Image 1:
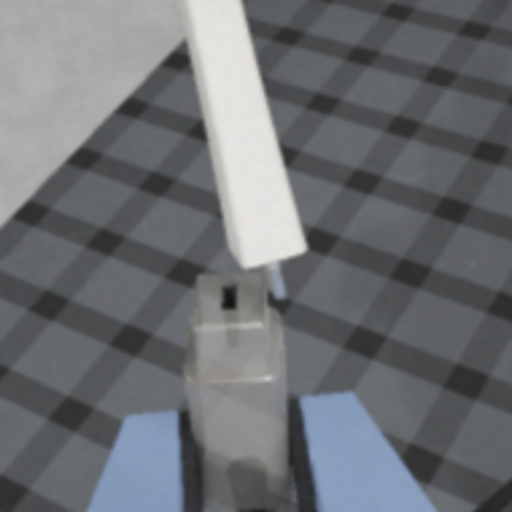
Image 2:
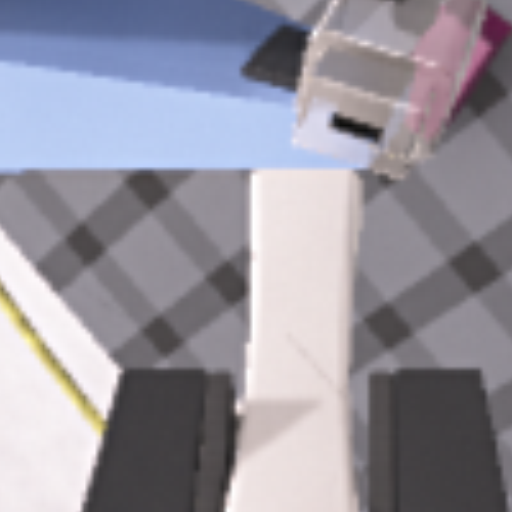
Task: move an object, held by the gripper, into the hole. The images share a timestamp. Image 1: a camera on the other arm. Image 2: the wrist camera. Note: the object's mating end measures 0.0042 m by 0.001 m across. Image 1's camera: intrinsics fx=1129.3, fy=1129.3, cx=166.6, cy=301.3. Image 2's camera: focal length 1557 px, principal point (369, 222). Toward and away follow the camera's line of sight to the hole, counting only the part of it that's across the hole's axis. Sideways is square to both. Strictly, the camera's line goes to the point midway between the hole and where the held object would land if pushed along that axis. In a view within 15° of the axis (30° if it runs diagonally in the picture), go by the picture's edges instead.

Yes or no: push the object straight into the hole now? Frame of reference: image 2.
No. Tilt the object's rear end 10.7° left and 11.3° to the far side, pivoting on its tip. Roll it 13.4° clockwise, as seen from its rear end. Shift the object 1.9 mm right and 5.8 mm to the near side. Then slide it straight in.
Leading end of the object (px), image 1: (277, 292)
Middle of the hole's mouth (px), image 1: (229, 297)
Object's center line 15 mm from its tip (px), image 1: (245, 155)
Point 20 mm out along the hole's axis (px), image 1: (212, 129)
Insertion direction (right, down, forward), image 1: [0.11, 0.83, 0.55]
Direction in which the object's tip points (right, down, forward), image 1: [0.25, 0.91, 0.33]
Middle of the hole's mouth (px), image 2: (356, 129)
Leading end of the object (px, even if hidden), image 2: (306, 179)
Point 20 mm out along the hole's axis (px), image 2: (296, 249)
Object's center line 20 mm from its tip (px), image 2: (302, 287)
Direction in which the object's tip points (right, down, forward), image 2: [-0.02, -0.45, 0.89]
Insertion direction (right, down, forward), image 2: [0.23, -0.52, 0.82]
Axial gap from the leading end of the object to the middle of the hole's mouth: 2.3 mm
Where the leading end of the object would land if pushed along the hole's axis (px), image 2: (312, 167)
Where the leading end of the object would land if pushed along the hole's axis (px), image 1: (278, 310)
